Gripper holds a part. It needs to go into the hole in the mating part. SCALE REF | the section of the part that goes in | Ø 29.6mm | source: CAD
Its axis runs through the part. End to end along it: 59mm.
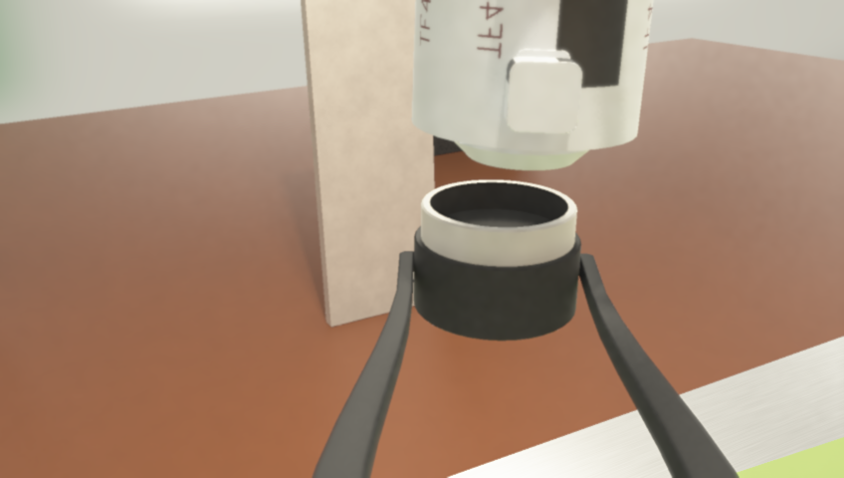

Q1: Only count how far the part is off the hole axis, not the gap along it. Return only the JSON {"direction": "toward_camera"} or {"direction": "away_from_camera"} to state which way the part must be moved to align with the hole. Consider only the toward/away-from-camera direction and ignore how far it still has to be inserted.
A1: {"direction": "away_from_camera"}

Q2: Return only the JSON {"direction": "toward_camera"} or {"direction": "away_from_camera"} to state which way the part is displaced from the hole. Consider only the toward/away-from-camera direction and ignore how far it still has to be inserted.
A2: {"direction": "toward_camera"}

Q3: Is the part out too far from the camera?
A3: No

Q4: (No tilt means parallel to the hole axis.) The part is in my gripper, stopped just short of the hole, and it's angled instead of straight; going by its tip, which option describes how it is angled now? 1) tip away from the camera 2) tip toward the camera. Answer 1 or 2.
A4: 2

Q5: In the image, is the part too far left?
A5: No

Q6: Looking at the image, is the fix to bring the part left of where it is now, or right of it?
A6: The fix is to bring it left.
